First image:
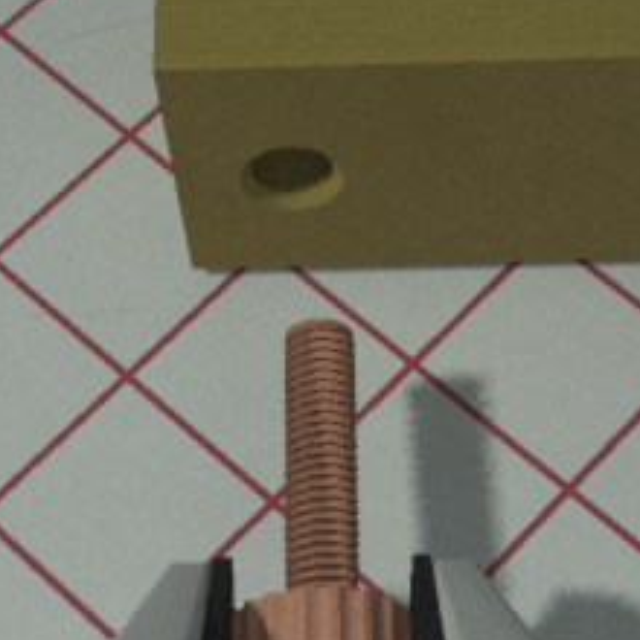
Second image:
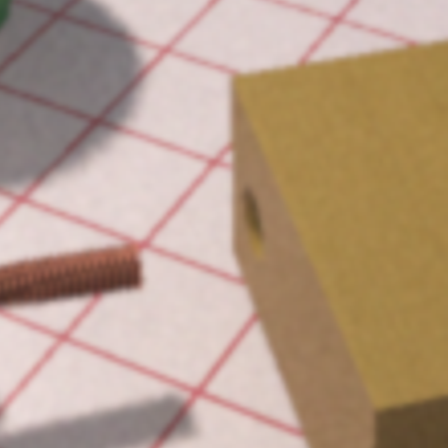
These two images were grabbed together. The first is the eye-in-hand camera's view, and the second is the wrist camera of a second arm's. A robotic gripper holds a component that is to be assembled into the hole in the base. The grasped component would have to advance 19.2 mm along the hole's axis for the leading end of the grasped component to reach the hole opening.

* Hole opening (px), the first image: [291, 179]
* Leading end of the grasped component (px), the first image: [319, 335]
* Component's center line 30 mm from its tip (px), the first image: [322, 583]
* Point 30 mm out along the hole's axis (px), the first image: [292, 416]
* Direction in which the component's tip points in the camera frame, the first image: [-0.01, -0.93, 0.36]
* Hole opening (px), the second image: [252, 222]
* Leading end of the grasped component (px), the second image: [138, 265]
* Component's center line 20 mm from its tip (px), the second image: [10, 285]
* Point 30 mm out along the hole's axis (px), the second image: [66, 257]
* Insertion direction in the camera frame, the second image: [0.96, -0.16, 0.21]
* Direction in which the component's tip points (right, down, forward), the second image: [0.96, -0.13, 0.24]
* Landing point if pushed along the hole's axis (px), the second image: [257, 243]
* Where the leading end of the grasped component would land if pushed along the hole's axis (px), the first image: [318, 188]

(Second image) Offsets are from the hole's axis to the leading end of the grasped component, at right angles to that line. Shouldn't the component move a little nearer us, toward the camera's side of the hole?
No

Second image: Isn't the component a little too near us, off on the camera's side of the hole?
Yes

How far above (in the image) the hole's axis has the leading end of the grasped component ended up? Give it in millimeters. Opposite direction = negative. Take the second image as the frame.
-3

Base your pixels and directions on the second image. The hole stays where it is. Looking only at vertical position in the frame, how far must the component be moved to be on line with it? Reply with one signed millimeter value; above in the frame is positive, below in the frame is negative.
+3 mm

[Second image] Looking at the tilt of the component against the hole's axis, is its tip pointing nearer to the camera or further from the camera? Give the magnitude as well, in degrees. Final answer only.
Further, 2°

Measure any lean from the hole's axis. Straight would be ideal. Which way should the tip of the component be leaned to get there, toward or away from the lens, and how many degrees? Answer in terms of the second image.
Toward the lens, 2°
